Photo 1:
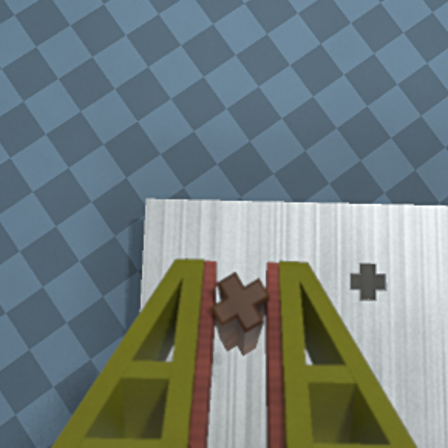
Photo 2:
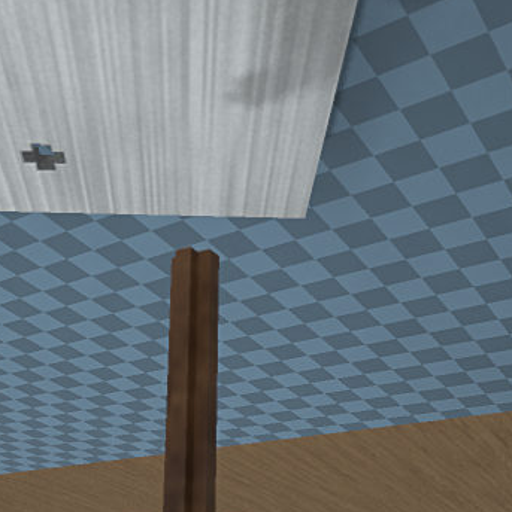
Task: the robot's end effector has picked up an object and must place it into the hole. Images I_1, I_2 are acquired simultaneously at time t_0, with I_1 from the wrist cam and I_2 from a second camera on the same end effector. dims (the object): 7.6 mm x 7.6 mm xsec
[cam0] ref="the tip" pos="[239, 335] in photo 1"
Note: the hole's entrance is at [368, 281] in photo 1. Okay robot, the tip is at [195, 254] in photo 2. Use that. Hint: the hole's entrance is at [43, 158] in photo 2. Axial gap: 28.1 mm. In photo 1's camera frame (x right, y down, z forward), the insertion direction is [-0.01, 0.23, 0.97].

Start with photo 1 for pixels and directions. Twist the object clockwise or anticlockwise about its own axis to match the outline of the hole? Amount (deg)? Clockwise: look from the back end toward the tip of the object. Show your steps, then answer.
Across its tip, its midline runs from [223, 345] to [255, 325]
Matched to the hole, that would run from [220, 334] to [258, 335]
So it's rolled about 32° anticlockwise
=> 32° clockwise
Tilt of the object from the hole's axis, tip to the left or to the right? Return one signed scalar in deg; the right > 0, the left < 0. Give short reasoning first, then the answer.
Tip at [239, 335]
50 mm back along its center line: [240, 309]
If it were straight, that would be at [238, 361]
The difference has a component of 1.8 px to the right
At about 7.01 px/mm, that's 1.8 / 7.01 = 0.3 mm
Its back end leans asin(0.3 / 50) = 0° that way
=> 0
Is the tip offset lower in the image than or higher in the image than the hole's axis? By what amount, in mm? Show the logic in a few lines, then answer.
Tip at [239, 335], hole at [368, 281]
Gap along the axis ≈ 28.1 mm
Pushed straight in, it lands at [240, 326]
Its miss has a component of 44.7 px toward the bottom of the picture
Scale that way ≈ 4.39 px/mm
Offset = 44.7 / 4.39 = 10.2 mm
=> 10.2 mm lower
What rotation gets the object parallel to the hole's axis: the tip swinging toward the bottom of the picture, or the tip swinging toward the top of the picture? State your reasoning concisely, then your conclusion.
Tip at [239, 335]
50 mm back along its center line: [240, 309]
If it were straight, that would be at [238, 361]
The difference has a component of 52.1 px toward the top of the picture
At about 7.33 px/mm, that's 52.1 / 7.33 = 7.1 mm
Its back end leans asin(7.1 / 50) = 8° that way, so its tip points toward the bottom of the picture
=> Up
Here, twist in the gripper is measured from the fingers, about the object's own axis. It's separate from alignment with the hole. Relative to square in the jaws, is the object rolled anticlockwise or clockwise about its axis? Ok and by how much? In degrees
32° anticlockwise
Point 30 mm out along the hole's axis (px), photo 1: [390, 283]
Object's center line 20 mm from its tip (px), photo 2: [192, 369]
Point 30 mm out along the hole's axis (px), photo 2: [26, 291]
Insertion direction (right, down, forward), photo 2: [0.02, -0.90, 0.43]
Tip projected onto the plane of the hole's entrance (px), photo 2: [198, 124]
